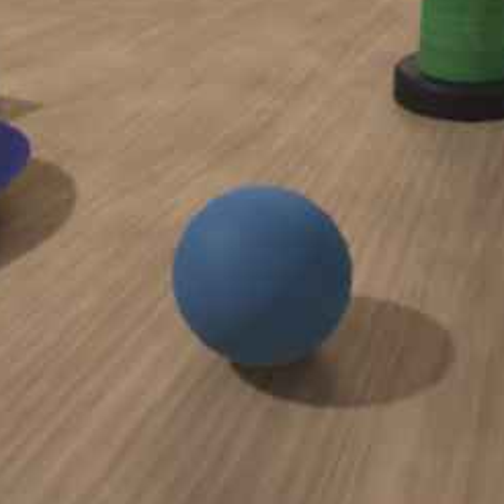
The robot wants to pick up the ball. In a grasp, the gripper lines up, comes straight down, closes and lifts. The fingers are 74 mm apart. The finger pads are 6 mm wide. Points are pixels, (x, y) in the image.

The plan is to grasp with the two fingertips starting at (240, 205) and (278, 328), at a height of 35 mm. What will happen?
It's held firmly, and lifts cleanly.
